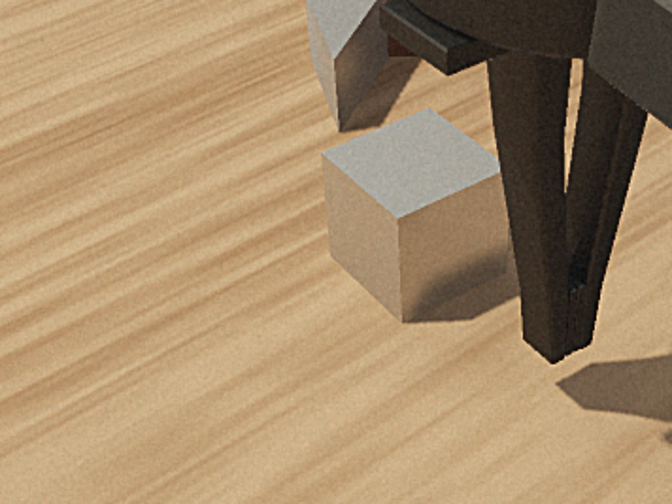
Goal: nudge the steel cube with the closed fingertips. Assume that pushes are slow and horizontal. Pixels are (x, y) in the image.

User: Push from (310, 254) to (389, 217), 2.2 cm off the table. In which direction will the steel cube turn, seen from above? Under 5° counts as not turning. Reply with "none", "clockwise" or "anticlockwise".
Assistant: none
